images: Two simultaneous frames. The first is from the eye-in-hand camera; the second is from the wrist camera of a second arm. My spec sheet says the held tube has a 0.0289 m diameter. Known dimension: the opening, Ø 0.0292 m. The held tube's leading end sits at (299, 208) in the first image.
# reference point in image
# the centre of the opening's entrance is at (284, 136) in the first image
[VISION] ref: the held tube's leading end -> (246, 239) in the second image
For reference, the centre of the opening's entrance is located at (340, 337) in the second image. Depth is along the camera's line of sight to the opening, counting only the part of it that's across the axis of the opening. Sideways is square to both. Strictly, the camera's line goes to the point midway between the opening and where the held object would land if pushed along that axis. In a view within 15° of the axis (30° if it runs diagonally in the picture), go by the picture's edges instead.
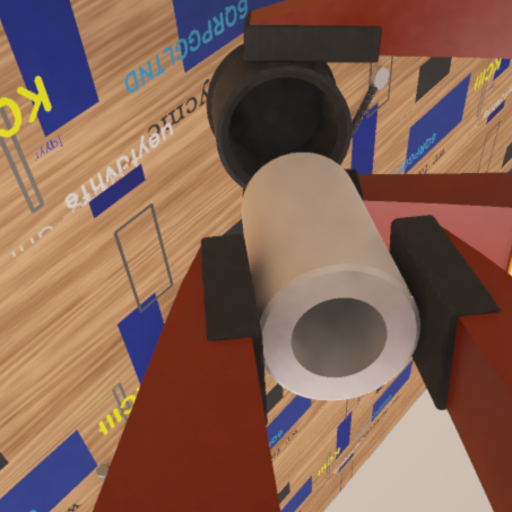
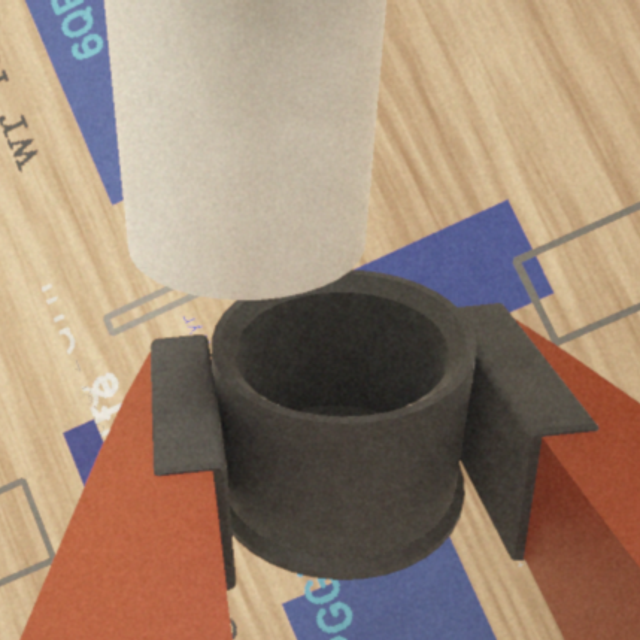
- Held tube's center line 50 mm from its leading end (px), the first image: (331, 313)
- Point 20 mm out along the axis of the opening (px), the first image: (295, 164)
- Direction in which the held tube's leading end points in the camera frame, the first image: [-0.02, -0.51, 0.86]
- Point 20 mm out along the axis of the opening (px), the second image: (344, 204)
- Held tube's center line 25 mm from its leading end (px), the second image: (244, 23)
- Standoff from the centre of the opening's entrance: 17.7 mm
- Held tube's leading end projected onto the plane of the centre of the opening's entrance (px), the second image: (251, 355)
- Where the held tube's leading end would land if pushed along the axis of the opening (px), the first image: (289, 180)
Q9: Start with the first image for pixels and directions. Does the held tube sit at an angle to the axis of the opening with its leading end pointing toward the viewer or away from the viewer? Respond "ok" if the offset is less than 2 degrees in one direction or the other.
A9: Away
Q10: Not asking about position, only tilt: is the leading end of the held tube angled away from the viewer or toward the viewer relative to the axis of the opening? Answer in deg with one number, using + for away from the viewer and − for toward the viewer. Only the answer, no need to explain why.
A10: 3
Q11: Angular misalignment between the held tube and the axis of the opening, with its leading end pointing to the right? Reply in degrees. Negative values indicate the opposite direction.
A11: 1
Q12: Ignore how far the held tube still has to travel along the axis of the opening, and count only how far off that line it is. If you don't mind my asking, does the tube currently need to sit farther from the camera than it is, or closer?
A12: closer
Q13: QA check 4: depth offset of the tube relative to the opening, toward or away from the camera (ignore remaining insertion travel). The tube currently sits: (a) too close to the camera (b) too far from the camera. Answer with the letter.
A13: b
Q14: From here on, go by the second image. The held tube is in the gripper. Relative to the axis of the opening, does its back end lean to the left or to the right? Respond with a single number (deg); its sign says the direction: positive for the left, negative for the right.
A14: -2
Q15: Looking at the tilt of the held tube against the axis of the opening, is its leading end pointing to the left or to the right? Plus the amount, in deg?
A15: Left, 2 degrees
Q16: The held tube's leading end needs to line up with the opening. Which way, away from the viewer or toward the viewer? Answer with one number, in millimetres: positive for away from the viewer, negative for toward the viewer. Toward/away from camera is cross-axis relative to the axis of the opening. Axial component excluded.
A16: 3.6
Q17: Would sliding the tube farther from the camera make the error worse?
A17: No
